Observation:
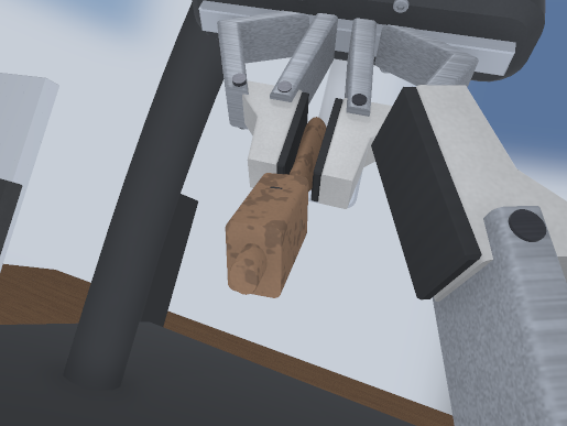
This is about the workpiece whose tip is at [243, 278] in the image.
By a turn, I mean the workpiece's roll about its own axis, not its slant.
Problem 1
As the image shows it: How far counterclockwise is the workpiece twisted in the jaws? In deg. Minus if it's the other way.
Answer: 8
